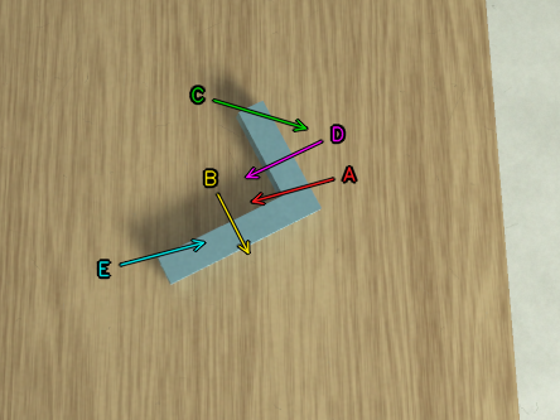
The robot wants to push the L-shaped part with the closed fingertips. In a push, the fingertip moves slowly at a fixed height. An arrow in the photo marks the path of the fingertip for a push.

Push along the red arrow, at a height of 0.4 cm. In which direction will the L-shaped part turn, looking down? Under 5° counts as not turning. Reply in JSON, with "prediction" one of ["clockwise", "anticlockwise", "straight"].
{"prediction": "straight"}

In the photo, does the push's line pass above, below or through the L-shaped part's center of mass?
Through it

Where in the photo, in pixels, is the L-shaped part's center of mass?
(250, 203)

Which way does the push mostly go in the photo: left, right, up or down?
left
